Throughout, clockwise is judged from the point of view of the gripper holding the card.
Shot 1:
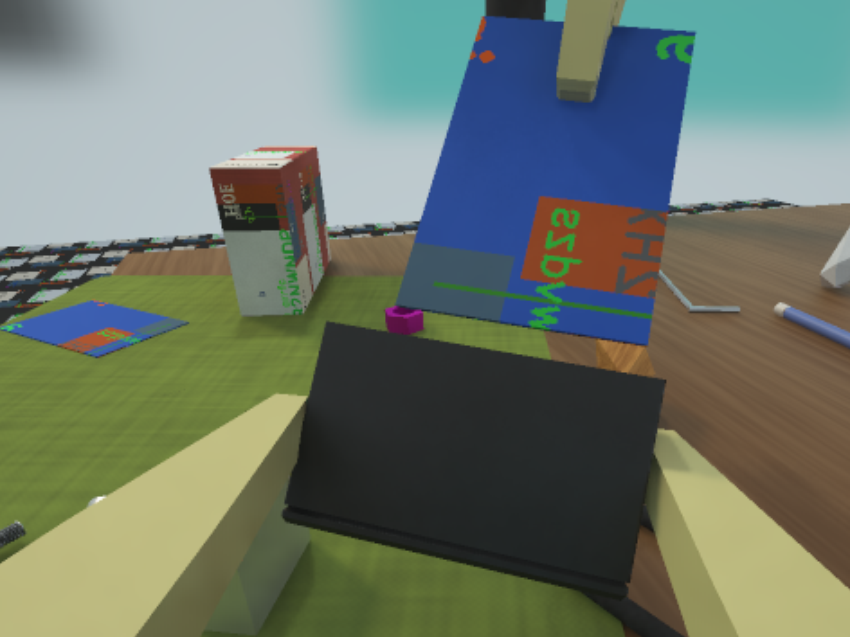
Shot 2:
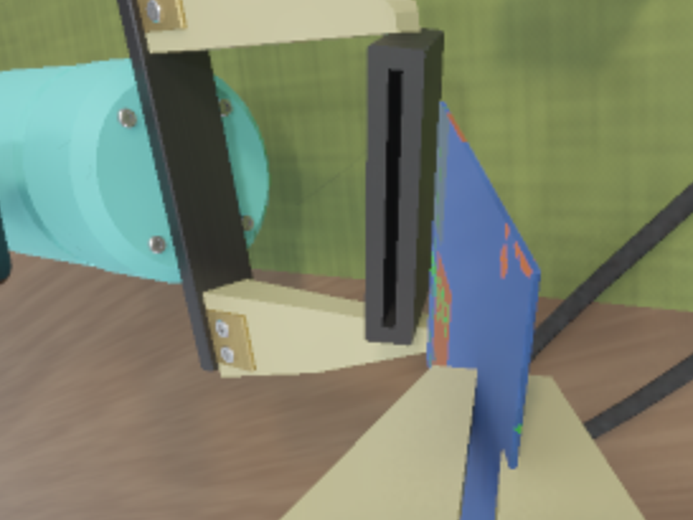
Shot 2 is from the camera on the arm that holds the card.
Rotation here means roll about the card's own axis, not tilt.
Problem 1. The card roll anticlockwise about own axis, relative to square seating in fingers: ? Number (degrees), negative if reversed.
0.0
